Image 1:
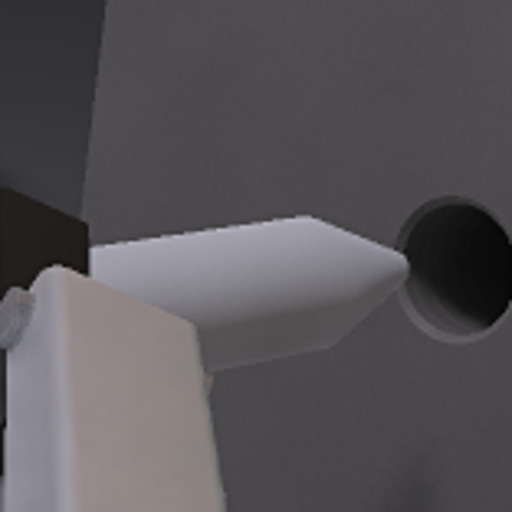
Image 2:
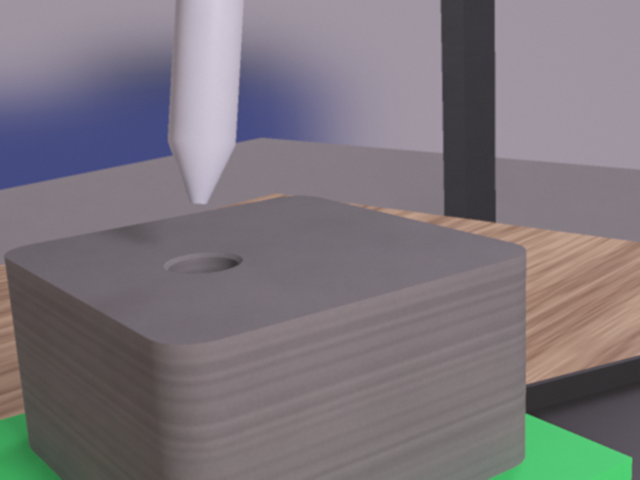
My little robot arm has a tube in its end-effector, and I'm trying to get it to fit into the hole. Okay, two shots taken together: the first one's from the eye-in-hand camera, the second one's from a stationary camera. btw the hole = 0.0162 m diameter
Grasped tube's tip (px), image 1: [397, 268]
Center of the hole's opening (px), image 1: [454, 270]
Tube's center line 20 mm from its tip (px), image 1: [263, 291]
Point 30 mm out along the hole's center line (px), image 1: [306, 294]
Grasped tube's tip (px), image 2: [198, 203]
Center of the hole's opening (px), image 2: [203, 262]
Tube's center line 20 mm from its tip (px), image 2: [203, 112]
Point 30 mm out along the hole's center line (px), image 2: [192, 131]
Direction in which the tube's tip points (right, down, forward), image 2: [-0.06, 1.00, 0.05]
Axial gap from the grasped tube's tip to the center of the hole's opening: 14.2 mm
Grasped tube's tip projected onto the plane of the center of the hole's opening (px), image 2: [203, 265]
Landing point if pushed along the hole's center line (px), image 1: [463, 258]

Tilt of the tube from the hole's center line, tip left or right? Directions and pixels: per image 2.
Left

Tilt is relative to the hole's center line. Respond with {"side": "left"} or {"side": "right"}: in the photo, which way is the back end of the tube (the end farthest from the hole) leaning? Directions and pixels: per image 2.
{"side": "right"}

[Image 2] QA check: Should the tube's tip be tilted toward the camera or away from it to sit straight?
The tip should be tilted 10° away from the camera.

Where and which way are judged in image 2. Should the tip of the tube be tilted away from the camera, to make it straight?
Yes

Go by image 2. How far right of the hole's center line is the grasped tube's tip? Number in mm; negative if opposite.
-0.1

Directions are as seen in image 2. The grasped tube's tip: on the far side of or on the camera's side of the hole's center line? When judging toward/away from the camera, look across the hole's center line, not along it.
Camera's side

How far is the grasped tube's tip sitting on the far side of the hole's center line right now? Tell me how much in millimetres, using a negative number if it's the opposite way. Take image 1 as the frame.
-1.6

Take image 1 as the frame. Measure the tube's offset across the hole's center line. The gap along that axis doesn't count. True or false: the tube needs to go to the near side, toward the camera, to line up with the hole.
False

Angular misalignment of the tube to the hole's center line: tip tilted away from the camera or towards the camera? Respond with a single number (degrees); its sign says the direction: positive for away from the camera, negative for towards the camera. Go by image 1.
-13

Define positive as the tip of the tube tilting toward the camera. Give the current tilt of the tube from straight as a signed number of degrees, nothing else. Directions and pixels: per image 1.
13
